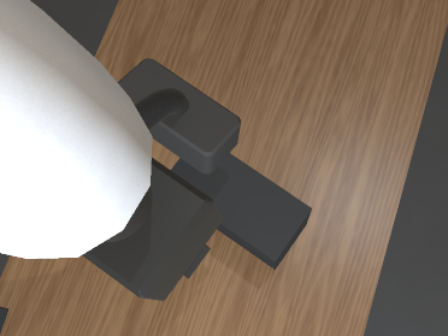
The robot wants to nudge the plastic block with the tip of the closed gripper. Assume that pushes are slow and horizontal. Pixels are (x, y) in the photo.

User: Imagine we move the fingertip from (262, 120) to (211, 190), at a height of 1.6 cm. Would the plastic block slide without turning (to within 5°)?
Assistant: No

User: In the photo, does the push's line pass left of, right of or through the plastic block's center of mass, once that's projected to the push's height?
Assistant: Left of it

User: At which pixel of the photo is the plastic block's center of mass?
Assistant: (239, 205)

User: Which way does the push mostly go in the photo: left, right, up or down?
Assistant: down
